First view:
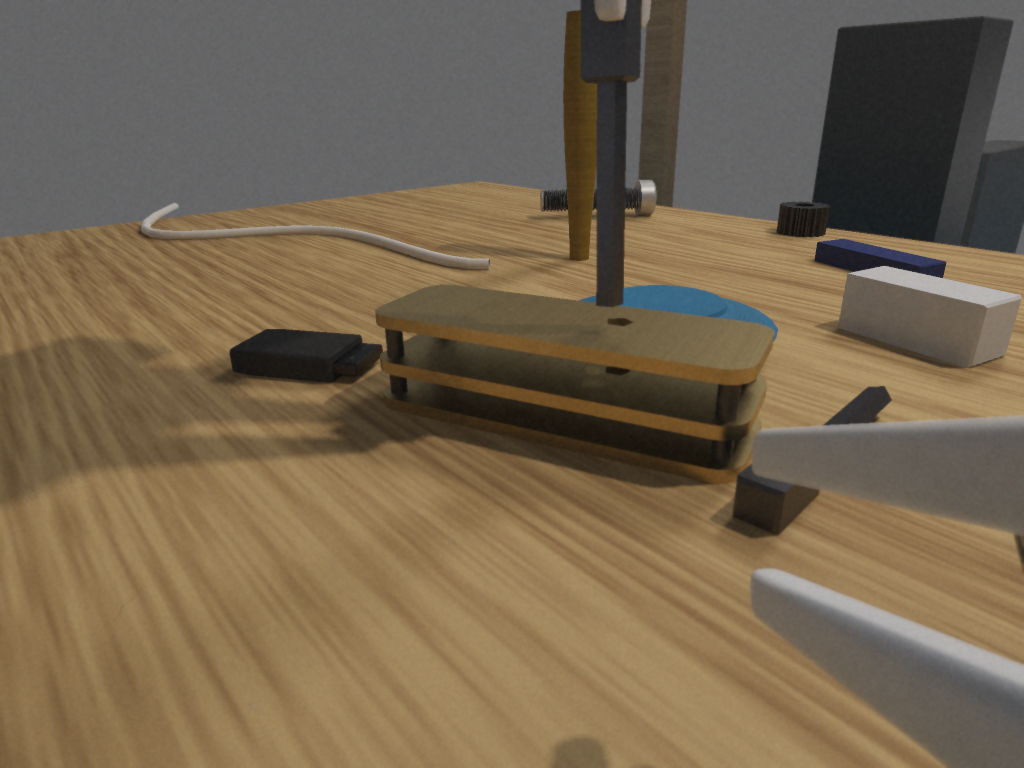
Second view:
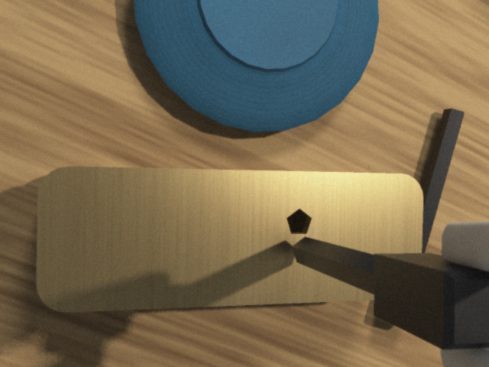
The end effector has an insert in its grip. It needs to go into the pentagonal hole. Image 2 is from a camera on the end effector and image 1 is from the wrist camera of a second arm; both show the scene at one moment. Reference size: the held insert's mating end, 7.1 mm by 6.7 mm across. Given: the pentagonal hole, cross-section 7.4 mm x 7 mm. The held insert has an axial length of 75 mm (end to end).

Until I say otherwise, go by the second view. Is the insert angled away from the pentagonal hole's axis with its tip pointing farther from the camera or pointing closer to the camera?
Farther
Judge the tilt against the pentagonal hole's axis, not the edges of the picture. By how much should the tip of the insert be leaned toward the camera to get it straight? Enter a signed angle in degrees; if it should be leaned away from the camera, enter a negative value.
3°
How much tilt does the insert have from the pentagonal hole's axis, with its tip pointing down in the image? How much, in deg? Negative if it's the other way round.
1
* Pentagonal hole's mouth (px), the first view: (619, 321)
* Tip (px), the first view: (608, 303)
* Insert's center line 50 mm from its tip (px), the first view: (610, 90)
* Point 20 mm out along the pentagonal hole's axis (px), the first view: (622, 246)
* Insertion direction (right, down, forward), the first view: [0.02, 0.92, 0.40]
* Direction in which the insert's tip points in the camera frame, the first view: [0.04, 0.94, 0.35]
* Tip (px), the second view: (304, 250)
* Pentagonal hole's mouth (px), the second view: (299, 222)
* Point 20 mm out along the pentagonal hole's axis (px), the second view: (328, 230)
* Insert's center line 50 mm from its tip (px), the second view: (395, 281)
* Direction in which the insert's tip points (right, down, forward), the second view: [-0.21, 0.01, 0.98]
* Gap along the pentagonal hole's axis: 7 mm
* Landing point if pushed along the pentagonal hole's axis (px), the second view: (296, 247)
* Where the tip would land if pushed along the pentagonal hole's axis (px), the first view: (607, 328)
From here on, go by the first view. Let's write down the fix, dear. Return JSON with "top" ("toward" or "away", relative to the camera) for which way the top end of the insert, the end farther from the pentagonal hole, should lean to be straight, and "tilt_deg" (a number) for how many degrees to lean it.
{"top": "toward", "tilt_deg": 3}
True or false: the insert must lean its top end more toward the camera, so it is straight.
True
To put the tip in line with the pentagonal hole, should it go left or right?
Right
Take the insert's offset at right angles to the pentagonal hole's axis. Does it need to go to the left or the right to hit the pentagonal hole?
right
